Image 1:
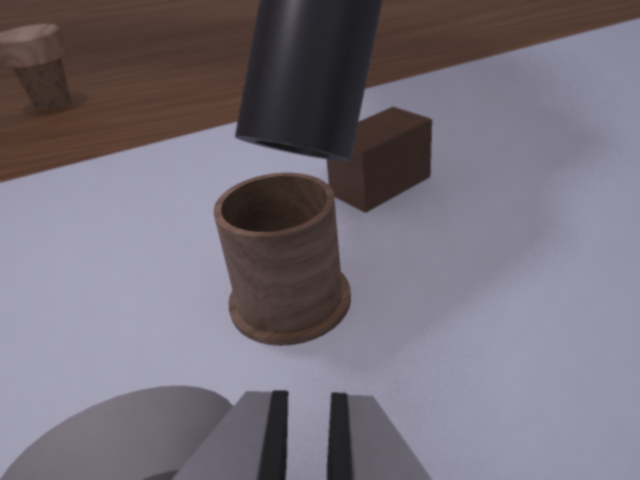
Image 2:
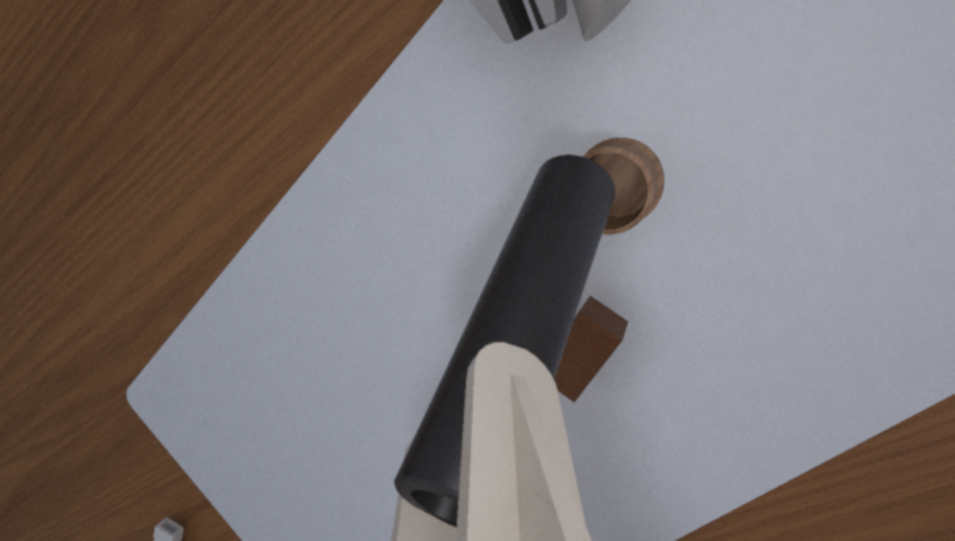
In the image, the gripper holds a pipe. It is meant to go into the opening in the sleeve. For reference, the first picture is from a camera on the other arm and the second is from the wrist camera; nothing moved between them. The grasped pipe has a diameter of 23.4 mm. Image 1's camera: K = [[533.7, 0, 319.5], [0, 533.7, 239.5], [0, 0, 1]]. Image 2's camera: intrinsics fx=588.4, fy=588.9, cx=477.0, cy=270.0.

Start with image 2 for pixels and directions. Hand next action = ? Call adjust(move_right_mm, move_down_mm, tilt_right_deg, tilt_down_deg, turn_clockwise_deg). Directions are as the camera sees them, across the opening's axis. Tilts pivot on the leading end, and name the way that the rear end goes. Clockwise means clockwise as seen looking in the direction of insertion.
adjust(7.7, 2.8, 5, -34, 0)
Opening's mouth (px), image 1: x=273, y=201
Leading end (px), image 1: x=293, y=149
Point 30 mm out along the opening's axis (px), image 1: x=251, y=68
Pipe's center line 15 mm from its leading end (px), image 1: x=307, y=74
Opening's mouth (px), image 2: x=608, y=191
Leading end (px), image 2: x=574, y=187
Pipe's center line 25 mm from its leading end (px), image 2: x=550, y=248
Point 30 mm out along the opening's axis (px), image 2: x=593, y=205
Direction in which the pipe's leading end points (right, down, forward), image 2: [0.36, -0.73, 0.58]
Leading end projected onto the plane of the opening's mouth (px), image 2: x=583, y=181
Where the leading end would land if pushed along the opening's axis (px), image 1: x=301, y=211
